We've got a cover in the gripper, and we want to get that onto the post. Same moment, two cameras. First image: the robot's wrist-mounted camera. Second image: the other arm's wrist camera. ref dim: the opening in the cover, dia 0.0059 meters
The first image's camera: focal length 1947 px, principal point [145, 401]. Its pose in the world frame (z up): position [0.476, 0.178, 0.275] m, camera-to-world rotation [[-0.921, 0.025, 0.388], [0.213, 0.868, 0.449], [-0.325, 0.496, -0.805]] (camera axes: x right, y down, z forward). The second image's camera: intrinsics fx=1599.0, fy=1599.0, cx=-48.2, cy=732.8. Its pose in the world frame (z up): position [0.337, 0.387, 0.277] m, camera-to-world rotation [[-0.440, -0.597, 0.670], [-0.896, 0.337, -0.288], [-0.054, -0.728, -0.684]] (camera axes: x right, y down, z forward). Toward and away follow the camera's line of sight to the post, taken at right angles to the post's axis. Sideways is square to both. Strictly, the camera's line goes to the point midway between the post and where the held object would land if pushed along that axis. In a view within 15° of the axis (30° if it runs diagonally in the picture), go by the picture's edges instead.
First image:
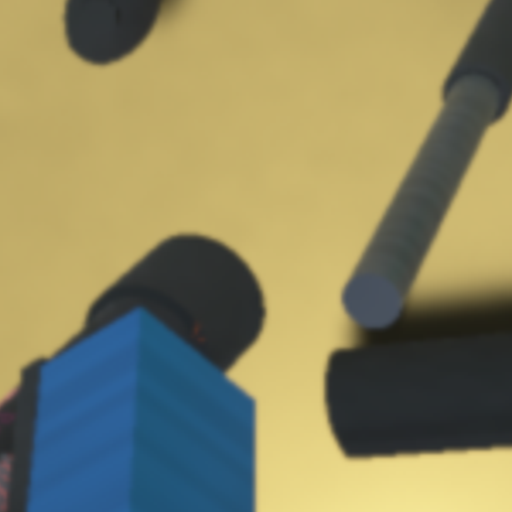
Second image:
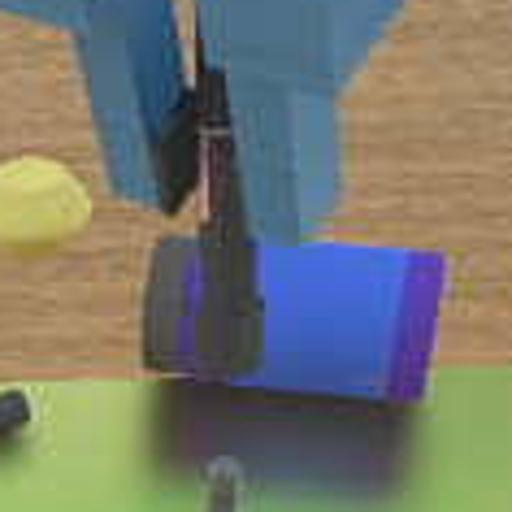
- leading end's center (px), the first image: [204, 295]
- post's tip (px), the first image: [371, 301]
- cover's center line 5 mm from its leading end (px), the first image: [177, 321]
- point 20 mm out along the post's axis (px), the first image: [314, 412]
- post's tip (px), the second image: [225, 465]
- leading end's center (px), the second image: [229, 364]
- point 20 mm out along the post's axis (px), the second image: [232, 360]
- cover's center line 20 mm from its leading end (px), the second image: [228, 247]
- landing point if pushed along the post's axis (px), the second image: [224, 424]
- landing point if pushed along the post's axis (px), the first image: [243, 237]
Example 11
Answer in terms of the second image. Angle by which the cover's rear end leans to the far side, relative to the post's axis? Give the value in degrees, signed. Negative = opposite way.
8
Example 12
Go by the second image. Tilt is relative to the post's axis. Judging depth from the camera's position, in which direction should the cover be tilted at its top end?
Toward the camera's position
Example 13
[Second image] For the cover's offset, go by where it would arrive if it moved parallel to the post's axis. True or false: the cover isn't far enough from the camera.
False
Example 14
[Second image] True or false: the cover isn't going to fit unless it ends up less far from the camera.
True
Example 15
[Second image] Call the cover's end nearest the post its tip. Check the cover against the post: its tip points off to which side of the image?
Right
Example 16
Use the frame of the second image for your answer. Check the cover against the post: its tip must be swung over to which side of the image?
Left
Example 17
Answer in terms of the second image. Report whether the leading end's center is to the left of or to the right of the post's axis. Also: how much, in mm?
left, 1 mm
